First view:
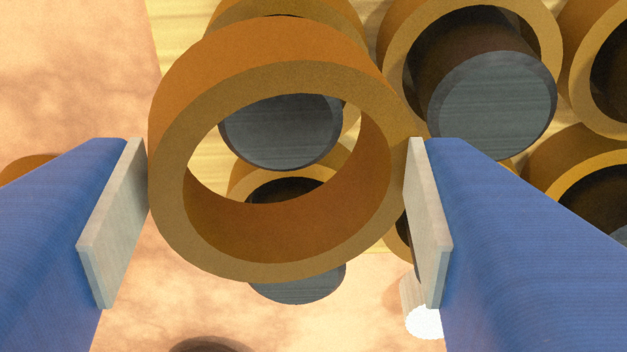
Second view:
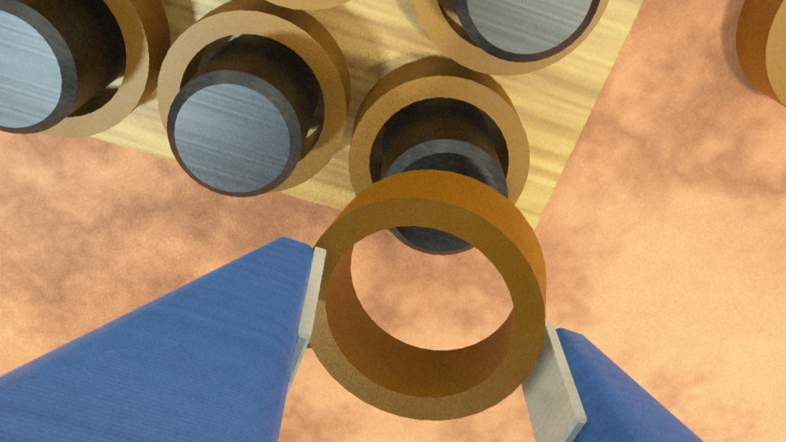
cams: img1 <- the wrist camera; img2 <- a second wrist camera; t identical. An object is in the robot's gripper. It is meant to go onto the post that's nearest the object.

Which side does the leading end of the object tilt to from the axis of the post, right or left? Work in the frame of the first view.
Left
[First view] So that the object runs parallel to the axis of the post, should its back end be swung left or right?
Left
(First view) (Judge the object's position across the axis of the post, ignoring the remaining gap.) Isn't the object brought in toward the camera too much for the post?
Yes
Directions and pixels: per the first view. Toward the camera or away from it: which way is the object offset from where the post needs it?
Toward
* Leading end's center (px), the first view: (272, 132)
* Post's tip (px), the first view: (279, 124)
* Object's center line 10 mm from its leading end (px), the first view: (284, 165)
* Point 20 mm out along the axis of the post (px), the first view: (273, 184)
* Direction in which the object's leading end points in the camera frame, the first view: [-0.23, -0.59, 0.77]
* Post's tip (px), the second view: (444, 203)
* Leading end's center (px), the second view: (433, 275)
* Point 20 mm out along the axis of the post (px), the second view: (451, 254)
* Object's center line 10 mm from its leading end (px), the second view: (423, 300)
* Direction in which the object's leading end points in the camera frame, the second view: [0.21, -0.35, 0.91]
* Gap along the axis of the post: 15.5 mm
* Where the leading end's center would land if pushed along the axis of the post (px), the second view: (429, 235)
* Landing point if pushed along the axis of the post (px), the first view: (277, 90)
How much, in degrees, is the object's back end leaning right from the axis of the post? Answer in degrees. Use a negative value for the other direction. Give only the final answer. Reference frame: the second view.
-11.1
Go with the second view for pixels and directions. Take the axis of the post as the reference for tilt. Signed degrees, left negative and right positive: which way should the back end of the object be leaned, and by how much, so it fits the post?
+11.1°
